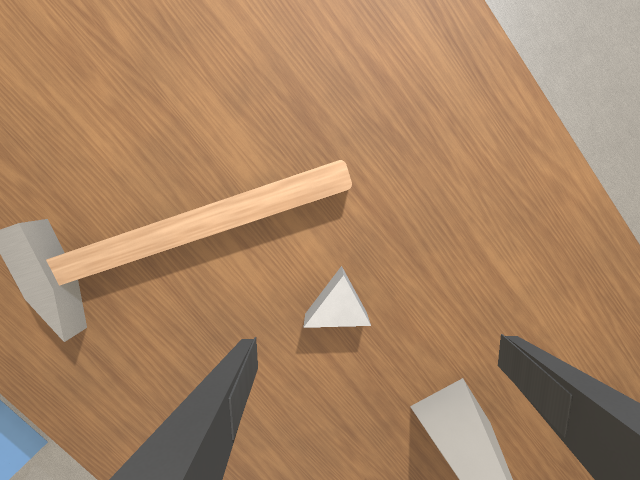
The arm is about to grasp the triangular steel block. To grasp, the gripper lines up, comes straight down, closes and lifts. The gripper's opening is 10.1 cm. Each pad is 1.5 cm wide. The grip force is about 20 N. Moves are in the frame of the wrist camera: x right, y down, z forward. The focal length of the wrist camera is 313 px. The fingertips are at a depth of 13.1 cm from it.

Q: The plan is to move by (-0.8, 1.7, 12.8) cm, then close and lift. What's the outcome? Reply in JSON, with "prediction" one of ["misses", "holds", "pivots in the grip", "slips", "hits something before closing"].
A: {"prediction": "holds"}
